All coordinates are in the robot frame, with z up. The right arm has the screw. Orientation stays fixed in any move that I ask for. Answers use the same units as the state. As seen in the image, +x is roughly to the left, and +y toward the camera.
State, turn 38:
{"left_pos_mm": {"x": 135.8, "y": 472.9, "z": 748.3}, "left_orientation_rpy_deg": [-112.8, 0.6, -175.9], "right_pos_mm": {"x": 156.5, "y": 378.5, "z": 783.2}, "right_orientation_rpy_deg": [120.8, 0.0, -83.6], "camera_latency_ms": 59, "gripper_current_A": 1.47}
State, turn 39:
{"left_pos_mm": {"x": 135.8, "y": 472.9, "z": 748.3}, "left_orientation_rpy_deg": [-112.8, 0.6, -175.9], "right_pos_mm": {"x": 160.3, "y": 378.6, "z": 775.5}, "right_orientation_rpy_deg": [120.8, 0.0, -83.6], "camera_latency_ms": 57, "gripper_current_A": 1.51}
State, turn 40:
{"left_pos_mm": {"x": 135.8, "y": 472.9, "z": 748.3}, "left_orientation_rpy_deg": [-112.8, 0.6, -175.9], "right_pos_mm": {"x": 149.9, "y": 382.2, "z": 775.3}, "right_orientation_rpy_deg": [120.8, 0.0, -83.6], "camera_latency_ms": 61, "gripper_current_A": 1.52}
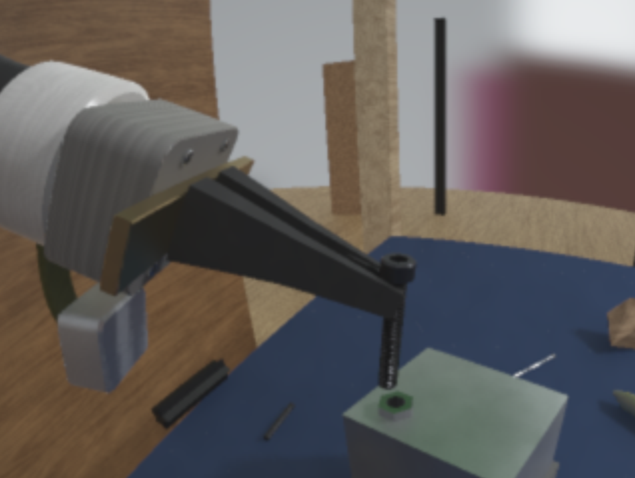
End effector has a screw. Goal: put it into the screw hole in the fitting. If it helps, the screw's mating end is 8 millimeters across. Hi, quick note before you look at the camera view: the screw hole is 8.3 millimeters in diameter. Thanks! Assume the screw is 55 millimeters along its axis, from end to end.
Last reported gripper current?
1.52 A
